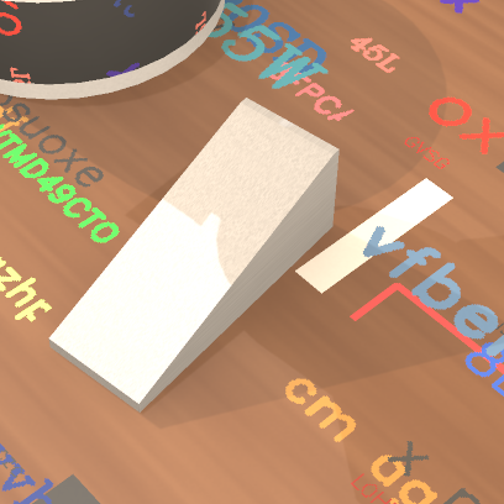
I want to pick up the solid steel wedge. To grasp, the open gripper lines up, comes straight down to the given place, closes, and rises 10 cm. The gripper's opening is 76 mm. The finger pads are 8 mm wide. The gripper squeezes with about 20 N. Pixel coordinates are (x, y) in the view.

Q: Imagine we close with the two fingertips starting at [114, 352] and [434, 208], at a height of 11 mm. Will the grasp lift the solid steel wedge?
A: No.
